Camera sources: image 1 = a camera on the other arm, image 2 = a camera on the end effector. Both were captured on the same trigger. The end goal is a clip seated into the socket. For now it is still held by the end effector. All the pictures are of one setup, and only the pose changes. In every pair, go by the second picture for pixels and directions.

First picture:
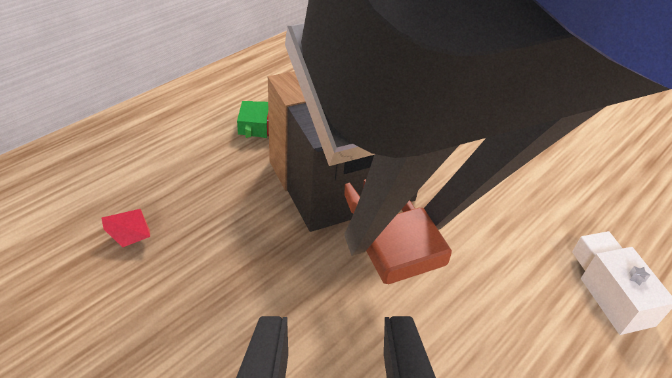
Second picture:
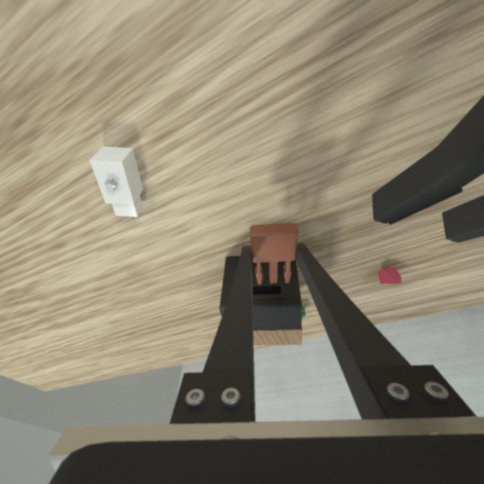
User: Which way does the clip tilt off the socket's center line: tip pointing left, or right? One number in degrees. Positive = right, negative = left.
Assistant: -3

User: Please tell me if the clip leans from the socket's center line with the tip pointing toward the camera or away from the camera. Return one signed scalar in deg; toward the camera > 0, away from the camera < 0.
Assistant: 0

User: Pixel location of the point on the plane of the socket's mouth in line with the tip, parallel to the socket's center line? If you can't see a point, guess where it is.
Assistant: (273, 290)

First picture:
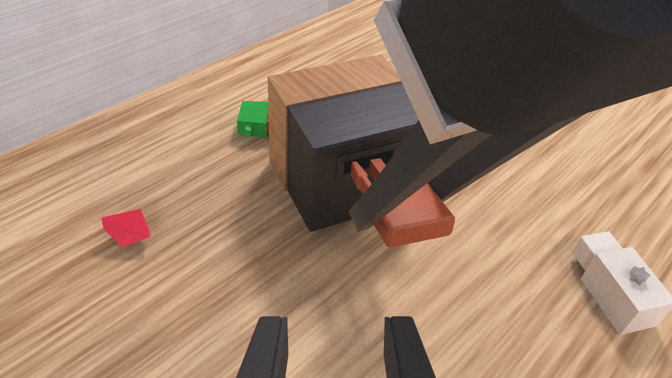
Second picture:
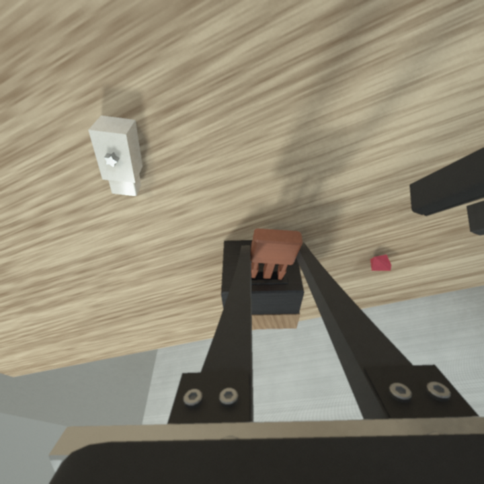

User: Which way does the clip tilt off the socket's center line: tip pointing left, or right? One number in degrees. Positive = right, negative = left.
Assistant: -7

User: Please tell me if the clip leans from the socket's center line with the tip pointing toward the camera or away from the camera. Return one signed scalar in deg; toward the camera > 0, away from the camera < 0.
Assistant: -8

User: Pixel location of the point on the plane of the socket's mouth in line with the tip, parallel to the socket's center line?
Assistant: (266, 277)

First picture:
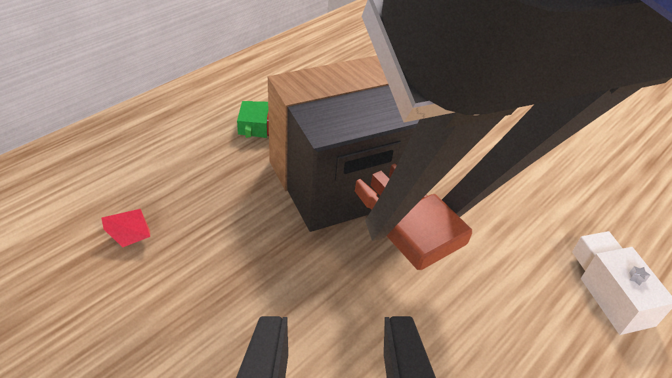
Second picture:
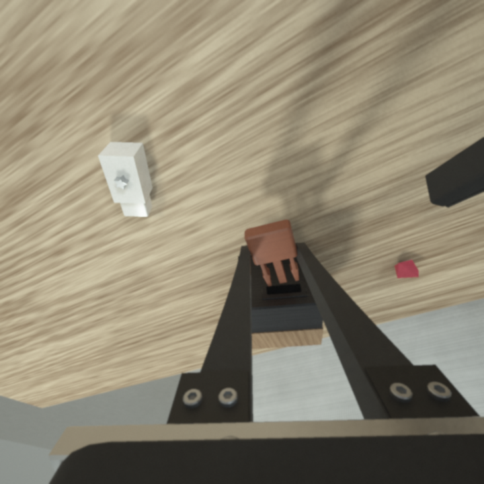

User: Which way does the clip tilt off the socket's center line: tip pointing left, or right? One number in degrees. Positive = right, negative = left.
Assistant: 10

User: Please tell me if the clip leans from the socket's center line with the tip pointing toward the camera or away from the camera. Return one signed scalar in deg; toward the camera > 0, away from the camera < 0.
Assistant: 1

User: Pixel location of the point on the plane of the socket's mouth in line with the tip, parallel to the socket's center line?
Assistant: (283, 285)

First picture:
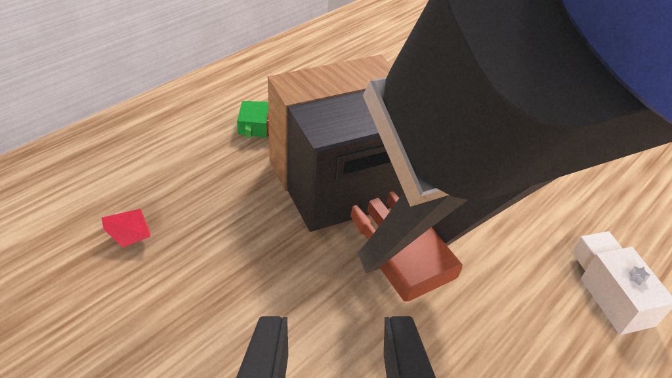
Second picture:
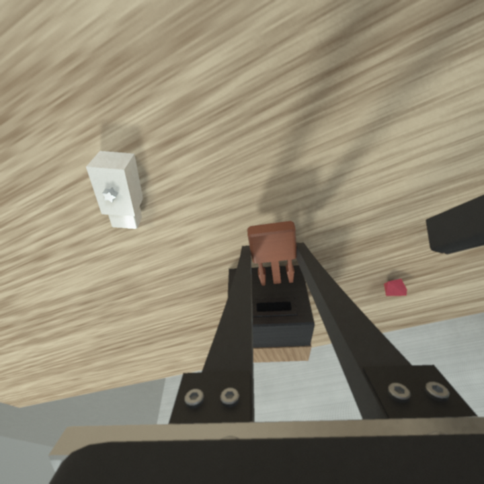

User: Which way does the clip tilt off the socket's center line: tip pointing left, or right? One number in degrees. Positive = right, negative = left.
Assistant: 6

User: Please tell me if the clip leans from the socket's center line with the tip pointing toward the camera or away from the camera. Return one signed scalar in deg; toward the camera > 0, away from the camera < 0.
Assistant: 1

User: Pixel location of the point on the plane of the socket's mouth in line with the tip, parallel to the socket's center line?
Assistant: (276, 291)
